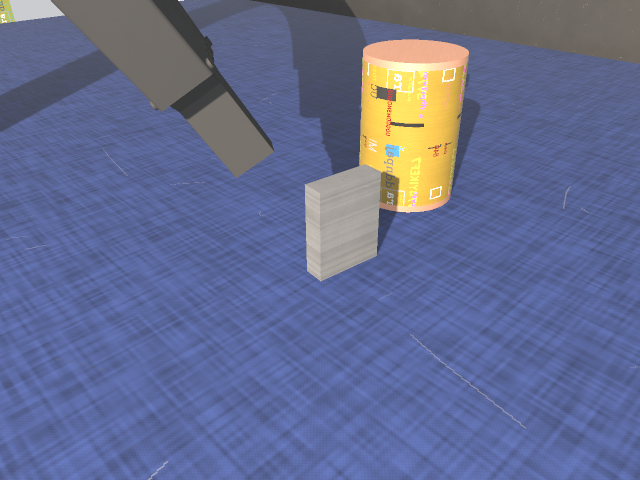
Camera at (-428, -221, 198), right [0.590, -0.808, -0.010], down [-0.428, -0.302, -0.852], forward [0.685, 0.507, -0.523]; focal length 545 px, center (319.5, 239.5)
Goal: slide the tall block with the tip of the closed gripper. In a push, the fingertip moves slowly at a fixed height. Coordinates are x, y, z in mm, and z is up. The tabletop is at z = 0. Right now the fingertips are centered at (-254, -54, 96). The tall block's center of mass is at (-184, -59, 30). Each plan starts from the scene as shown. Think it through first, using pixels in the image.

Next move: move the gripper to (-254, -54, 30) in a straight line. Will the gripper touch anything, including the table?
Path of the gripper's tip: (254, 159) to (262, 273)
Height above the table: 96 mm to 30 mm
Nothing is in the way.
Answer: No.

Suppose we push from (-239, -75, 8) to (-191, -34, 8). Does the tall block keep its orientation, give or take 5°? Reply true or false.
Center of mass: (343, 222)
Path: (312, 305) to (305, 245)
Looking along the push, its line passes 23 mm left of the center of mass.
Pushing on the left turns it clockwise.
Answer: false
